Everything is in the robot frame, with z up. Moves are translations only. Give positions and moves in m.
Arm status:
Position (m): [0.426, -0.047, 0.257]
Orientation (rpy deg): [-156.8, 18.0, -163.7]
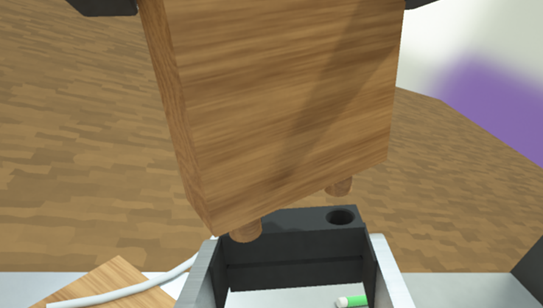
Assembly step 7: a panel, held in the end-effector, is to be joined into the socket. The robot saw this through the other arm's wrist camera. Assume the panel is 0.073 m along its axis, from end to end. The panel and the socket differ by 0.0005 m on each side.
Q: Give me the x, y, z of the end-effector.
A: [0.426, -0.047, 0.257]
